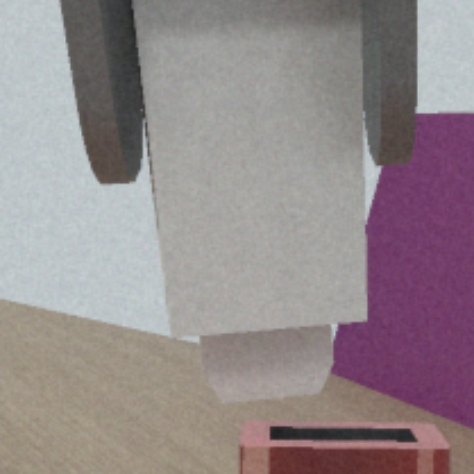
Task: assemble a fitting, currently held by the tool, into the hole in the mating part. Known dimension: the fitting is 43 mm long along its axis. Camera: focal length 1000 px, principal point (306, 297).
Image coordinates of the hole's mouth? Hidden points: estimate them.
(342, 434)
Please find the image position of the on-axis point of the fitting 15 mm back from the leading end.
(254, 193)
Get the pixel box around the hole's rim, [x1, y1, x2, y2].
[269, 426, 418, 441]
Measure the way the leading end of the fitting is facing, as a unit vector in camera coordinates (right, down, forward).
[0.07, 0.99, 0.09]
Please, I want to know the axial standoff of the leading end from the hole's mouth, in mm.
2.9 mm
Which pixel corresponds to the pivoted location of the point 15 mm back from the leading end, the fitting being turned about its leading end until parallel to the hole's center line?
(272, 193)
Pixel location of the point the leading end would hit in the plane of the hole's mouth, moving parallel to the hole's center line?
(268, 433)
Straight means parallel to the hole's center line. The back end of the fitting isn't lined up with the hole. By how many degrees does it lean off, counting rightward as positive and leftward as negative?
-5.1°
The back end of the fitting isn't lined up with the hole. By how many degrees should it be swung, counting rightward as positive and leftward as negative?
+5.1°
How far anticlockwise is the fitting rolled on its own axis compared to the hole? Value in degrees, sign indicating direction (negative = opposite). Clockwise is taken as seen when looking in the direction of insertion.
8.3
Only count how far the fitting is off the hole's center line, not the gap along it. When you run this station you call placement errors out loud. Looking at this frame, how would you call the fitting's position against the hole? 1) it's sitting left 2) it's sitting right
1
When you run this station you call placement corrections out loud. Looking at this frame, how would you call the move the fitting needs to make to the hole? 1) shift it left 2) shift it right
2
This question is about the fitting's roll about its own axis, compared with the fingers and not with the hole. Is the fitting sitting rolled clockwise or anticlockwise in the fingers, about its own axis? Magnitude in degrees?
Anticlockwise, 8.3 deg
